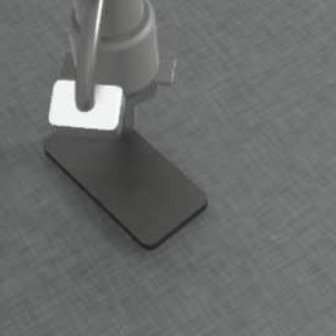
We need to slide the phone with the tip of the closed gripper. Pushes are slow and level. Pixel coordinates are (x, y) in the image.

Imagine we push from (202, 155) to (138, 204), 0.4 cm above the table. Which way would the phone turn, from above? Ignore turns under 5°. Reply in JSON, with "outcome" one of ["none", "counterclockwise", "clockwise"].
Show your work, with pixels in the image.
In the image, it goes mostly left.
The center of mass is at (123, 173).
The push's line passes below the center of mass.
Pushing left, below the center of mass, turns it clockwise.
Answer: {"outcome": "clockwise"}
